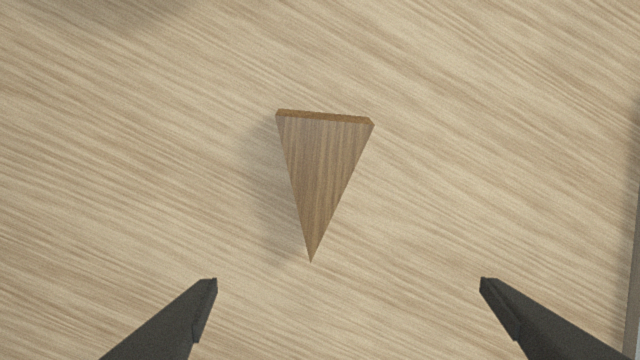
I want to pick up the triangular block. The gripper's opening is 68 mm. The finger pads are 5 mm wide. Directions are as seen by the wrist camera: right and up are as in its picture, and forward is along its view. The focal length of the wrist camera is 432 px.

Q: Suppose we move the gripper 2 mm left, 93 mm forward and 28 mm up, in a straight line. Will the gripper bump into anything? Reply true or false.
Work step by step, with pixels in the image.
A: Path of the gripper's tip: (349, 284) to (332, 177)
Height above the table: 125 mm to 28 mm
Nothing is in the way.
Answer: false

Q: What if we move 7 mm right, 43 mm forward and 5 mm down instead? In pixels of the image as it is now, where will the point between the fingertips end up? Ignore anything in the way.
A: (361, 268)

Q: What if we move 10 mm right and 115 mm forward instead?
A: (354, 231)
